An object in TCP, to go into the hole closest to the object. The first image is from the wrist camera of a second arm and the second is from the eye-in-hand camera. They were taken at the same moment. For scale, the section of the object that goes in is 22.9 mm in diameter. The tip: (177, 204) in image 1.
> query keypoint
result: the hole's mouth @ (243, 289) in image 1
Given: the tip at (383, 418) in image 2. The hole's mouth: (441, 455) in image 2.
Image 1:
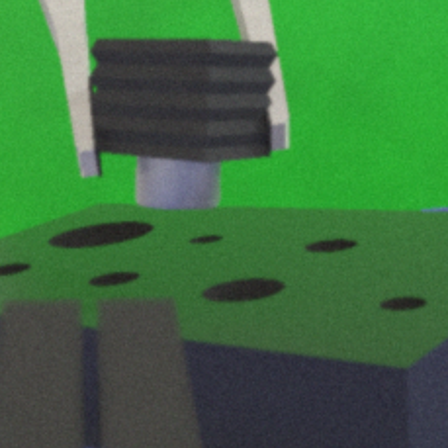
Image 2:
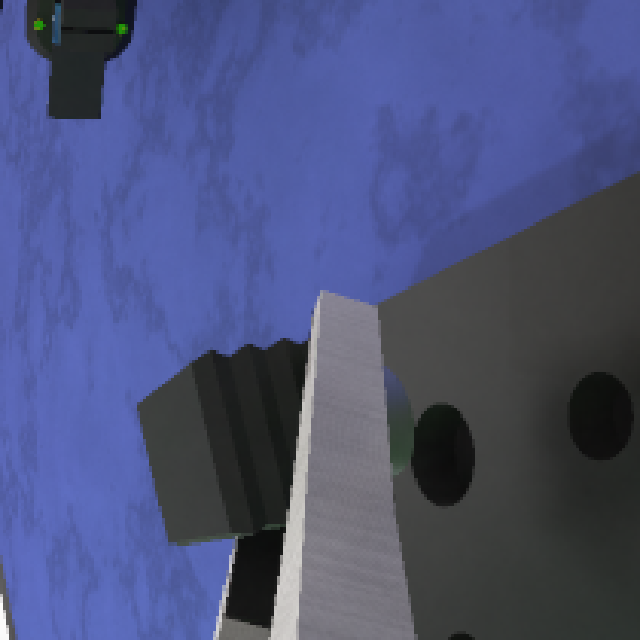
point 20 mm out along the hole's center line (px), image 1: (236, 218)
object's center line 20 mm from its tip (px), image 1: (180, 128)
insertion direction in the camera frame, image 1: [0.14, 0.92, 0.37]
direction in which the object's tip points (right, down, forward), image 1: [-0.02, 0.95, 0.32]
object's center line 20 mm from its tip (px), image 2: (291, 438)
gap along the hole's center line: 25 mm
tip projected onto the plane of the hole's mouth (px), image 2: (480, 416)
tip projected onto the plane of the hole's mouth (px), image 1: (187, 292)
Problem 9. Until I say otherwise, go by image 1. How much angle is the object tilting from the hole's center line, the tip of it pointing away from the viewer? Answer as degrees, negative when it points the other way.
-3.7
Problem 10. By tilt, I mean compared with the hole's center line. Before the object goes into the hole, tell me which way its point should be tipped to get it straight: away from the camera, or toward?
Away
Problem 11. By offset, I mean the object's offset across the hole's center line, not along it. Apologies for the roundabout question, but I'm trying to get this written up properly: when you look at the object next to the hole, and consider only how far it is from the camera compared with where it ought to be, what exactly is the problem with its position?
It's too far from the camera
